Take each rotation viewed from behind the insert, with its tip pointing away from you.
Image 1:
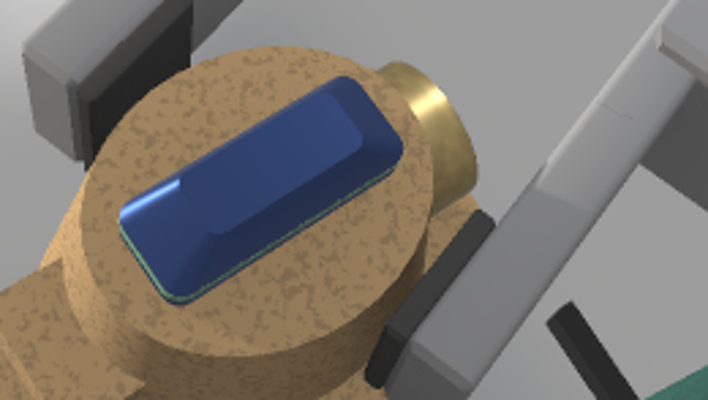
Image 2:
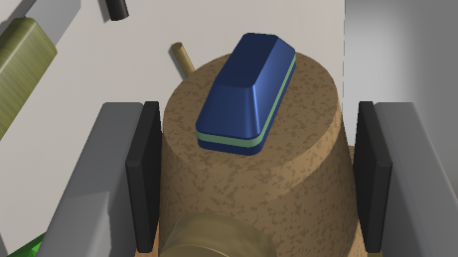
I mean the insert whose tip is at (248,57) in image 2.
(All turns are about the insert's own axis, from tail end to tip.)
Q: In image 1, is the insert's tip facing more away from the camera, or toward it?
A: toward
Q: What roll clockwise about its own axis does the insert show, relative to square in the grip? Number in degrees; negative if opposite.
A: -16
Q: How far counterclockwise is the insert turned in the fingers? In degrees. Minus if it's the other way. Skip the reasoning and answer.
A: +16
